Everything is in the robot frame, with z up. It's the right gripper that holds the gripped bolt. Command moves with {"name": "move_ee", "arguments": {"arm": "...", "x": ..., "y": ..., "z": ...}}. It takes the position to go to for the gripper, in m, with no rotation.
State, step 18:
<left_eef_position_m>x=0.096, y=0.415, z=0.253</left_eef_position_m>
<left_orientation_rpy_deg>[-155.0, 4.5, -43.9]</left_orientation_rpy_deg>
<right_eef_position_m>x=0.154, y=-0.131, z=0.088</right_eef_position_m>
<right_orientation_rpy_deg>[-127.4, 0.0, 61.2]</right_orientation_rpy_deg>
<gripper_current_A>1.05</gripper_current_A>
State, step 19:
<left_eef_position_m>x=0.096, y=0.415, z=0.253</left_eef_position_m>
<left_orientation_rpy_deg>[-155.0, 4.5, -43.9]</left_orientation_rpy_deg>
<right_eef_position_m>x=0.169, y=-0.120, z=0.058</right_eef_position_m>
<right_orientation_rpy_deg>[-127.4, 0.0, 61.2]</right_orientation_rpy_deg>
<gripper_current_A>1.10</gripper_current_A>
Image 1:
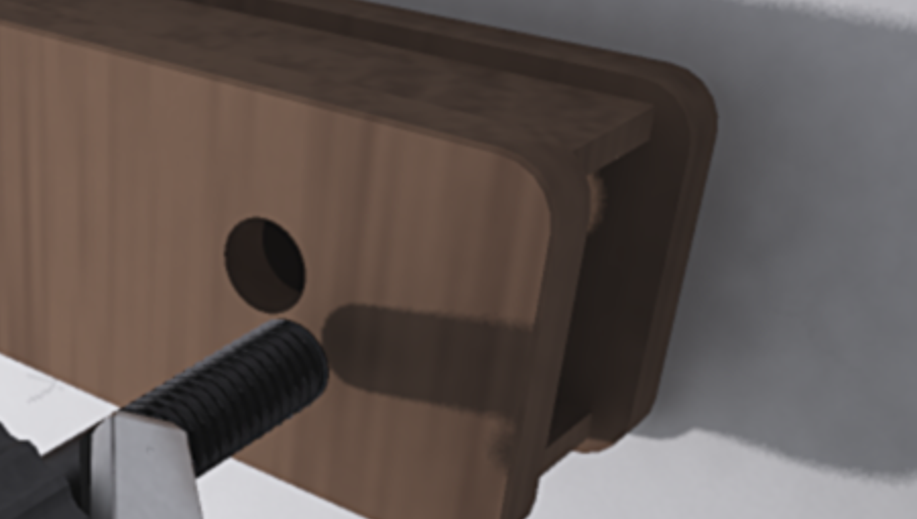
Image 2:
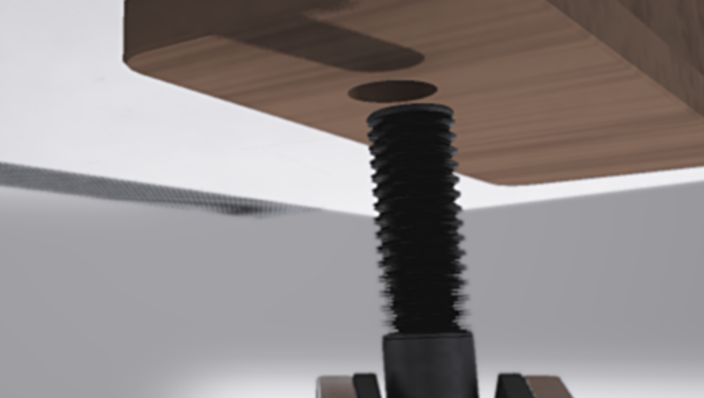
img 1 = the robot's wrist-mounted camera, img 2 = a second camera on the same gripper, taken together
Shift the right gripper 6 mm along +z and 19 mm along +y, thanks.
{"name": "move_ee", "arguments": {"arm": "right", "x": 0.169, "y": -0.101, "z": 0.064}}
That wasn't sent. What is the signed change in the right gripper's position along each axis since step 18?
x=0.015, y=0.011, z=-0.030
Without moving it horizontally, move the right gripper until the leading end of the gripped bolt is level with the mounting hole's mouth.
{"name": "move_ee", "arguments": {"arm": "right", "x": 0.169, "y": -0.120, "z": 0.054}}
